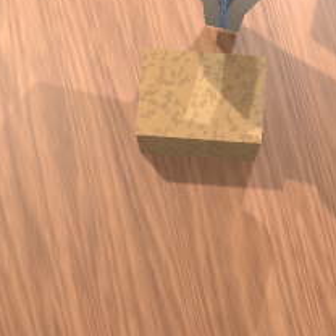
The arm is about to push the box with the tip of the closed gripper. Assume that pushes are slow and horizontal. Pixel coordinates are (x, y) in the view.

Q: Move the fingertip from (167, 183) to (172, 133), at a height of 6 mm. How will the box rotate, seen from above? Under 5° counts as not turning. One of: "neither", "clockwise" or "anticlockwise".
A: clockwise
